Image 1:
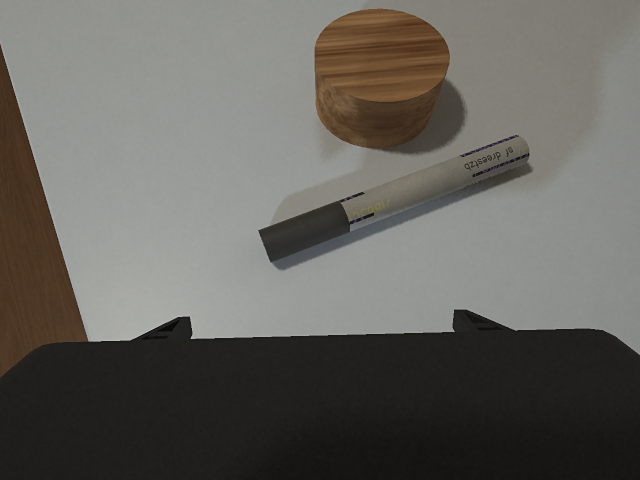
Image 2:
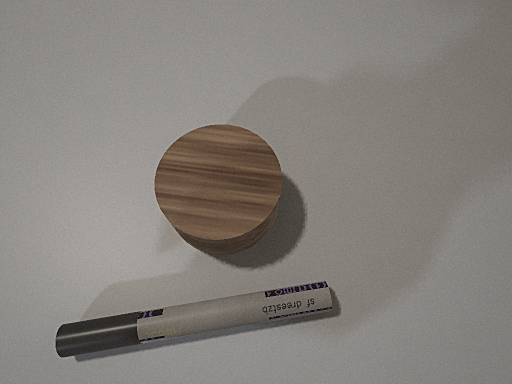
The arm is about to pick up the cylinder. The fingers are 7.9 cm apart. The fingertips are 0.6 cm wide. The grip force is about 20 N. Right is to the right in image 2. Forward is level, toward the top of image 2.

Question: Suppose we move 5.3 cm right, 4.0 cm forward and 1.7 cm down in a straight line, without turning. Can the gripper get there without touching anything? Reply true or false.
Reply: true
